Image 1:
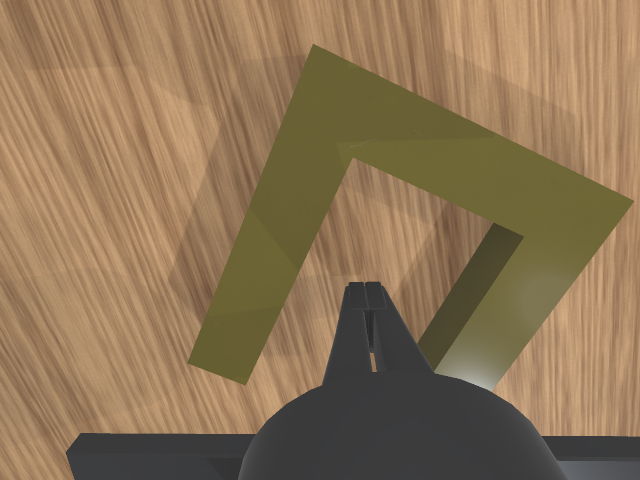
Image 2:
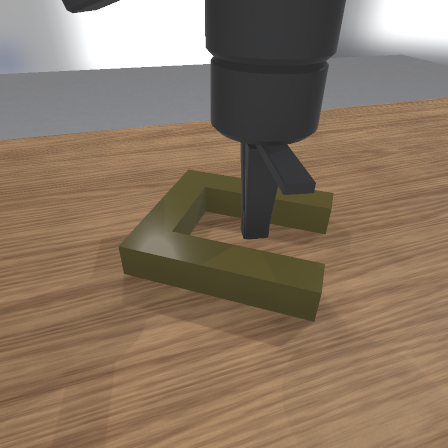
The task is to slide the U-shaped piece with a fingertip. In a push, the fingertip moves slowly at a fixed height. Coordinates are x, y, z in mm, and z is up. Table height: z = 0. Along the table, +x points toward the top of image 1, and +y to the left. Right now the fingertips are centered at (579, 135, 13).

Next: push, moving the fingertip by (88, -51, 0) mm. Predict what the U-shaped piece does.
It slides along with almost no turn.
